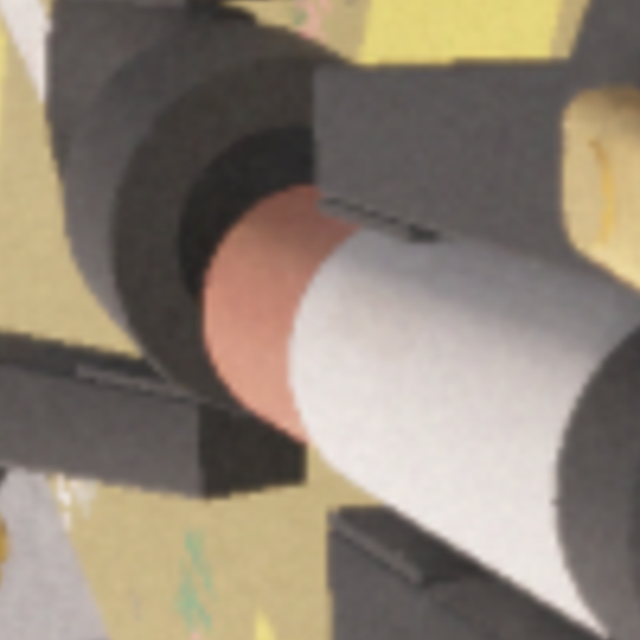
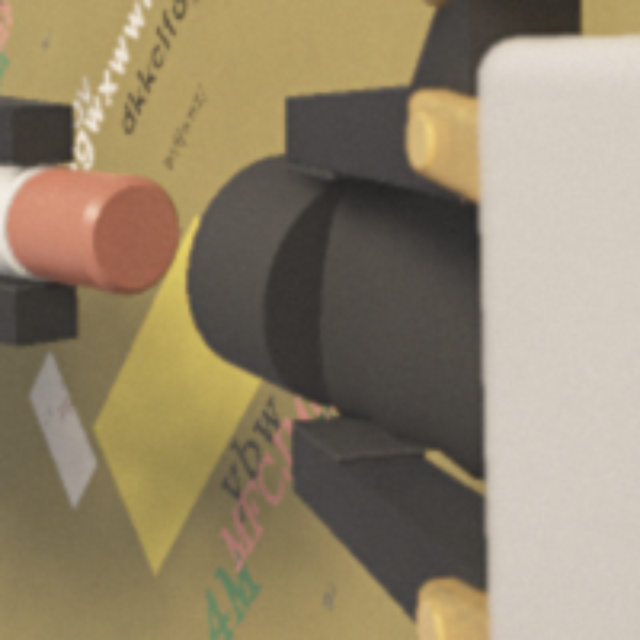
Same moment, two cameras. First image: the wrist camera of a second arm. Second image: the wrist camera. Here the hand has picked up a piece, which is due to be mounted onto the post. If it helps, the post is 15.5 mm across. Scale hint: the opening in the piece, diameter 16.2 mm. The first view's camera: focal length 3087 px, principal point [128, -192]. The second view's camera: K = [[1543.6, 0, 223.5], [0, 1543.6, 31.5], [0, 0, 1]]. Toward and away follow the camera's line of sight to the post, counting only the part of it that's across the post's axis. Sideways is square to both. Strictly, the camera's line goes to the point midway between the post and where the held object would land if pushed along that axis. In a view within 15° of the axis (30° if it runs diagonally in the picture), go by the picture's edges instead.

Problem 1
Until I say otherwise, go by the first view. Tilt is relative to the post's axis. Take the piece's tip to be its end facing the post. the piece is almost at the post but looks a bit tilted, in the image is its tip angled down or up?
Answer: its tip is angled down.

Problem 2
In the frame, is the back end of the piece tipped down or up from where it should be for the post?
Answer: up

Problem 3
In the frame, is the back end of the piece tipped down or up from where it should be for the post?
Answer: up

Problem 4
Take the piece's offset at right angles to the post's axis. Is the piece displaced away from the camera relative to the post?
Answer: Yes

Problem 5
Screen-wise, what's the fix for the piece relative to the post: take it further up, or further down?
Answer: Take it further down on the screen.

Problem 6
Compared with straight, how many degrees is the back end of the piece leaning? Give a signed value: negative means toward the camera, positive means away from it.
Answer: -3°

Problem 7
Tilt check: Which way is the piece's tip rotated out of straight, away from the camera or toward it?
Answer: The tip is rotated 3° away from the camera.
